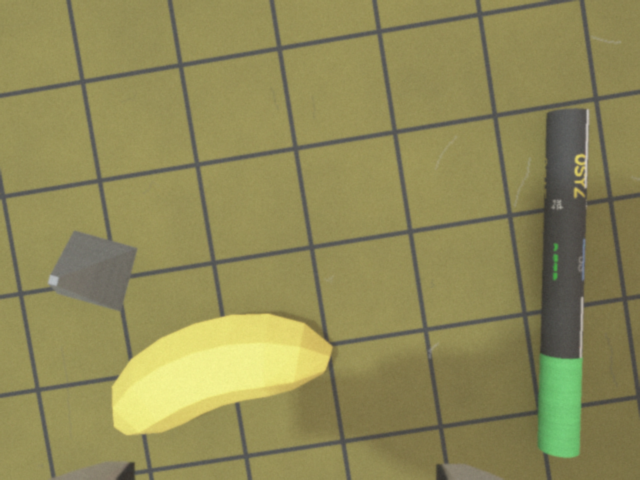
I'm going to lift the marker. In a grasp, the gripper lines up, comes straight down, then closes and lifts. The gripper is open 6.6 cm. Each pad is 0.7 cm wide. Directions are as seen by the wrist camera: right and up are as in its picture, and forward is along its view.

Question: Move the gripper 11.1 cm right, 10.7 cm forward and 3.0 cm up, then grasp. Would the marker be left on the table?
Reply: No

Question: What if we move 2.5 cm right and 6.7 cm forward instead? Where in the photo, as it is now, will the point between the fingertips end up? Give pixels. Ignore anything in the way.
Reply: (370, 392)

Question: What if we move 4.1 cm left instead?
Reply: (96, 478)

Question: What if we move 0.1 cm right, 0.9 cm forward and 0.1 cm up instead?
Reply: (291, 457)

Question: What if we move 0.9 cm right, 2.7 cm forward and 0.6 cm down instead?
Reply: (325, 456)

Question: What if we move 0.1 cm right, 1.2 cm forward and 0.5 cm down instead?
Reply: (291, 478)

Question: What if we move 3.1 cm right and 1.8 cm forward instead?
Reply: (412, 446)

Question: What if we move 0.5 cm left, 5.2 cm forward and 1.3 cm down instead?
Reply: (280, 445)
